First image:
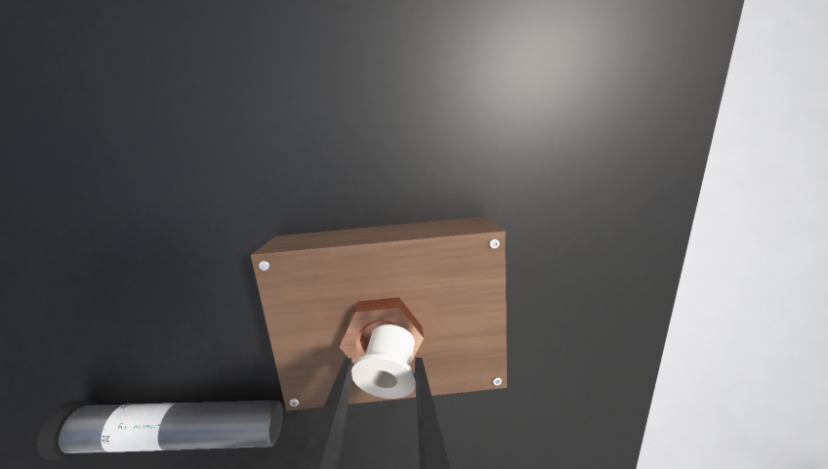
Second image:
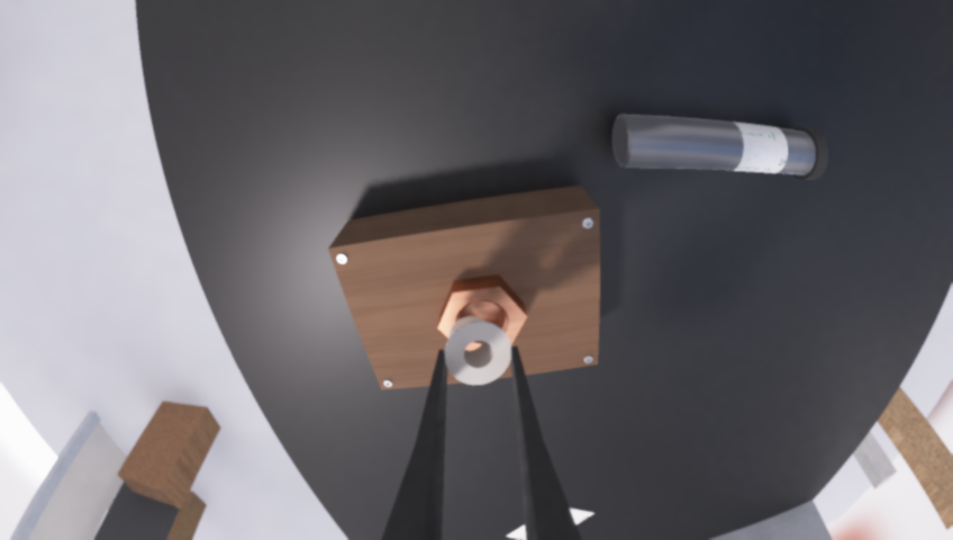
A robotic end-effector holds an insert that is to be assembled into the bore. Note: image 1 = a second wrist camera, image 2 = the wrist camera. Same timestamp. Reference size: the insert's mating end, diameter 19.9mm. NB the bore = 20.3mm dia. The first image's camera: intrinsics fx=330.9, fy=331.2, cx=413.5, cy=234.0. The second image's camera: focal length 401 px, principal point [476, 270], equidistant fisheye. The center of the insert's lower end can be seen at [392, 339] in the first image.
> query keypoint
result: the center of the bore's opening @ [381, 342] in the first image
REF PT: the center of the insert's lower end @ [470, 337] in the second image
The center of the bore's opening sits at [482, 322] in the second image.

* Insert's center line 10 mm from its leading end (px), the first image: [388, 358]
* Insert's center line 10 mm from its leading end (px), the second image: [474, 345]
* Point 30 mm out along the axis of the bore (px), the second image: [483, 369]
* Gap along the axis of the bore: 4.7 mm
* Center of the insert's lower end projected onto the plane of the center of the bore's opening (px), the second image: [470, 331]
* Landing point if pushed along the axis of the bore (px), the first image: [393, 334]

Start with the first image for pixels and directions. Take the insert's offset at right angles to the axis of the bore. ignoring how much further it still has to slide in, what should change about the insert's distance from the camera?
make it farther

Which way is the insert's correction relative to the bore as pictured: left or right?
Left

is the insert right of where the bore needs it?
yes

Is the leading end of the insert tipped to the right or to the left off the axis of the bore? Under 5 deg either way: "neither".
Right

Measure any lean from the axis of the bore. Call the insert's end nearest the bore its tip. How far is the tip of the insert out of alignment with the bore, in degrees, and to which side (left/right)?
10 degrees, right

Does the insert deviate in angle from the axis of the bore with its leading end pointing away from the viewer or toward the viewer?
Toward

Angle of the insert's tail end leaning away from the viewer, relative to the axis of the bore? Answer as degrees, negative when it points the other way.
19

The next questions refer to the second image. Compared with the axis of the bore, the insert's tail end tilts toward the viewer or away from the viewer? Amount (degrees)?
19 deg toward

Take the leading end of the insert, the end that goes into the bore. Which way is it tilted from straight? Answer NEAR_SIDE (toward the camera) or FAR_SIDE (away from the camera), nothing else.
FAR_SIDE
